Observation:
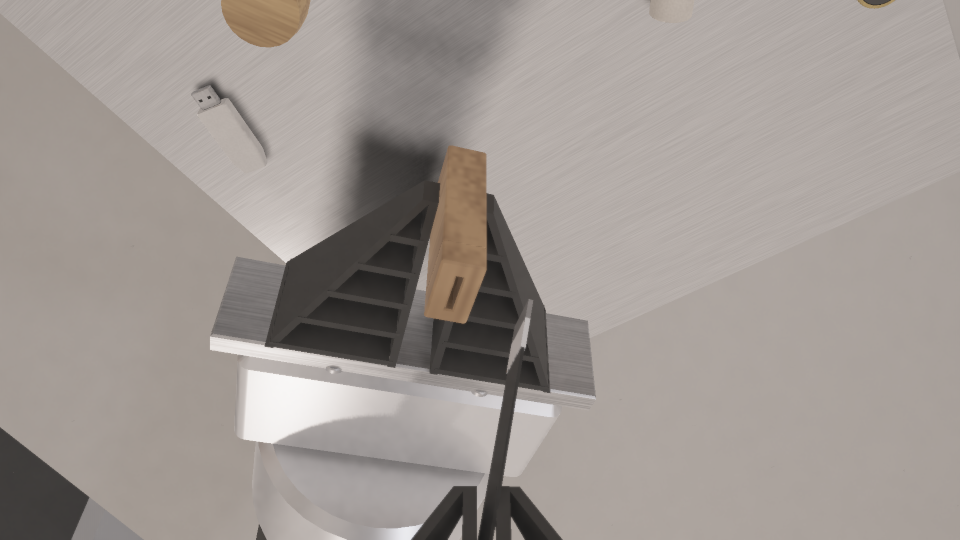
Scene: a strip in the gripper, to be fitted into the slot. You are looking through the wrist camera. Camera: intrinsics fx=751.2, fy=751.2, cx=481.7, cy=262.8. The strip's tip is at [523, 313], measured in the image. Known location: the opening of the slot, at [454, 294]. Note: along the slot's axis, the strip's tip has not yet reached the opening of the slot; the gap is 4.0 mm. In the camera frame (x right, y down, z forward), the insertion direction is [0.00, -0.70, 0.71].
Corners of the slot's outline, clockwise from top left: [456, 277], [463, 278], [452, 310], [445, 309]
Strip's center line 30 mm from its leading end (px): [496, 473]
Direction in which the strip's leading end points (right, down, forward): [0.17, -0.70, 0.69]
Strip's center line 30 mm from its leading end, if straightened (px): [531, 475]
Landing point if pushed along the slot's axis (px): [522, 296]
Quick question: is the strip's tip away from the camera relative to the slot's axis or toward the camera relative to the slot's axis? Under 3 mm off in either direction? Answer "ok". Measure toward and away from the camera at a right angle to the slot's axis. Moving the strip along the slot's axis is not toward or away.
ok
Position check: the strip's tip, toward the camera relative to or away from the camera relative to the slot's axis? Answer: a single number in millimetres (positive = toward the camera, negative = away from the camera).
-0.5
